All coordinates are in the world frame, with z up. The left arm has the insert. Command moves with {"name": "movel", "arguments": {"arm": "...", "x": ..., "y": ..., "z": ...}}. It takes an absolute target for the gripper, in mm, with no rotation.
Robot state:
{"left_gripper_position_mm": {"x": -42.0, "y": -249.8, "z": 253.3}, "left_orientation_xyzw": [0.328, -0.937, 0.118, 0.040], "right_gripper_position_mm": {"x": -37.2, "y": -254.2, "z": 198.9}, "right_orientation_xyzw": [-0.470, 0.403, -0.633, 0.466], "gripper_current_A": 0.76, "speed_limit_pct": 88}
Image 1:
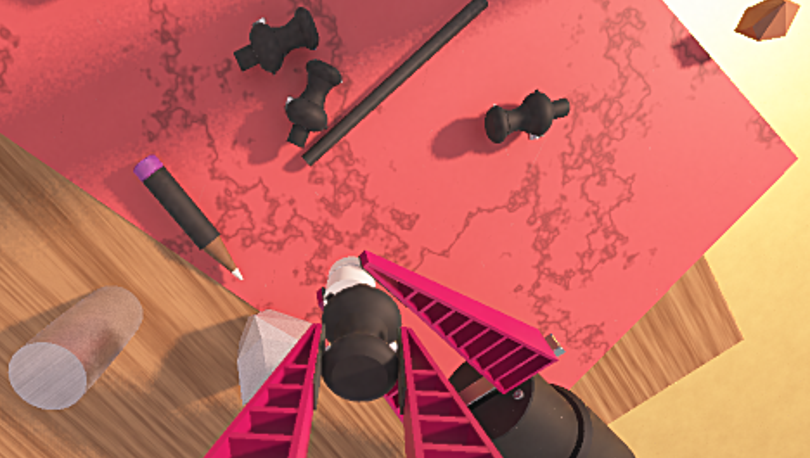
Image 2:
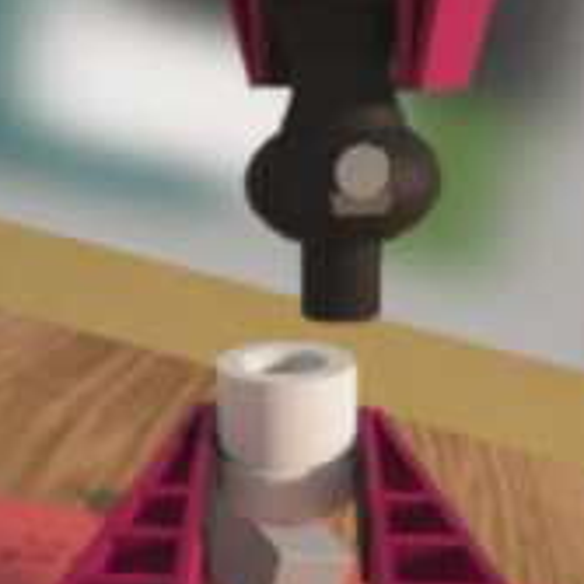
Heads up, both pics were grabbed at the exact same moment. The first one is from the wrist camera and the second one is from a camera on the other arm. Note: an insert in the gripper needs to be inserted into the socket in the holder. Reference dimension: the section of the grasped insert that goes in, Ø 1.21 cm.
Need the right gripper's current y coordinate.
-254.2
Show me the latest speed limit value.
88%
